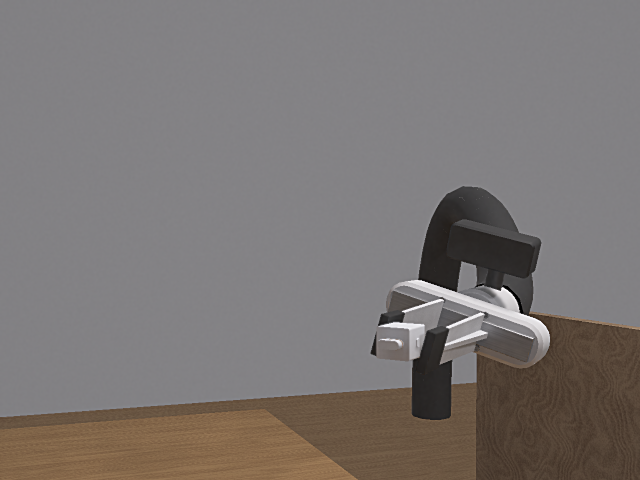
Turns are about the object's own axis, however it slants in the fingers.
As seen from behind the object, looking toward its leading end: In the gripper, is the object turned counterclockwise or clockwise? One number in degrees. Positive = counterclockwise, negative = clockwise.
-16

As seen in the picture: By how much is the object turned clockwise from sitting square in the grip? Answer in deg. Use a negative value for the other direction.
-16

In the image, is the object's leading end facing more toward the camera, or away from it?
toward

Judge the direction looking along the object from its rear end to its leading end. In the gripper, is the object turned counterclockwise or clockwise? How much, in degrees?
16 degrees clockwise

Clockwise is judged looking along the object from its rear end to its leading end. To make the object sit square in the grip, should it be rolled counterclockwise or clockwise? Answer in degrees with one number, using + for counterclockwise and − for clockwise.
16
